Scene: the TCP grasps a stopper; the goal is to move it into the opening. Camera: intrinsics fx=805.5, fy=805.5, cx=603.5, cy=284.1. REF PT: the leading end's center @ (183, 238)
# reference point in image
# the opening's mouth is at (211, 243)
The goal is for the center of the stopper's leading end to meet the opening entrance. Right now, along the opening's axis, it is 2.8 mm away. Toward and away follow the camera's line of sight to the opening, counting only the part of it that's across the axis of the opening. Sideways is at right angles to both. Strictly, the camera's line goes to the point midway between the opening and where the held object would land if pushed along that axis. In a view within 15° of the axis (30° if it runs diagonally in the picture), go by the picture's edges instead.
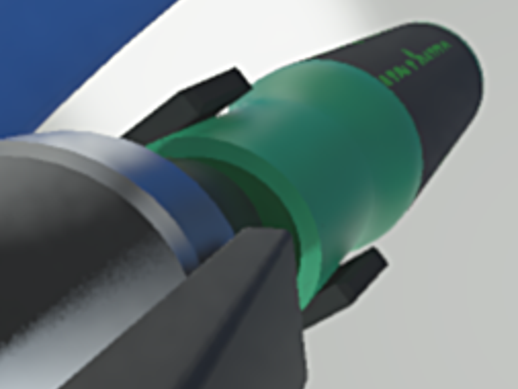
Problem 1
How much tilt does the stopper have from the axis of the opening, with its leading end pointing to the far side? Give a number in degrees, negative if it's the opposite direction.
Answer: 3
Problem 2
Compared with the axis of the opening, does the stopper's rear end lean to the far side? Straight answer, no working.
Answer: No
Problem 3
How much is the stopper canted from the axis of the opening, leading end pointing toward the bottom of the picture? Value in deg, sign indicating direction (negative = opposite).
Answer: 4
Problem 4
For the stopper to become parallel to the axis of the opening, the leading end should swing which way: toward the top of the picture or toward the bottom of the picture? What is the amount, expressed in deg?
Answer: 4° up
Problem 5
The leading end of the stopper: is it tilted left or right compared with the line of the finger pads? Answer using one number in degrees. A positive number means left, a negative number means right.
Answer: 0
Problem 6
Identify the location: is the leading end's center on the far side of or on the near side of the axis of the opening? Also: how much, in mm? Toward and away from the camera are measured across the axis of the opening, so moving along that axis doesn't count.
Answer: 0.4 mm to the far side
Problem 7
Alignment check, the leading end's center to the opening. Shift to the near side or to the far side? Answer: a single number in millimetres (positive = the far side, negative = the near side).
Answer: -0.4
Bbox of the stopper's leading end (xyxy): [100, 157, 265, 314]
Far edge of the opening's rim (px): (147, 289)
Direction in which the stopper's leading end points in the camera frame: [-0.02, -0.30, 0.95]
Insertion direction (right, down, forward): [-0.01, -0.38, 0.93]
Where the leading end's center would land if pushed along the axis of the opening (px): (195, 230)
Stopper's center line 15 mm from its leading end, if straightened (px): (108, 290)
